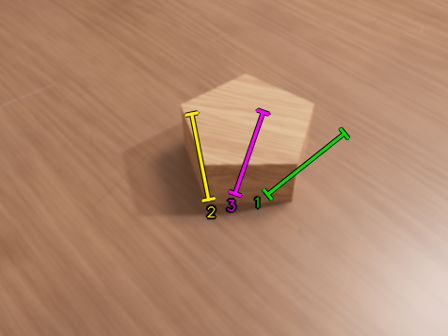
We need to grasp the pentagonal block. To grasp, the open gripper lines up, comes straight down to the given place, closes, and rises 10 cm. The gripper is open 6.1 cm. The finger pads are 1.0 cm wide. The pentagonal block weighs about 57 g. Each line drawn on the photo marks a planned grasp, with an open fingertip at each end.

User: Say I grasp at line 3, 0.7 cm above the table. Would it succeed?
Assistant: No
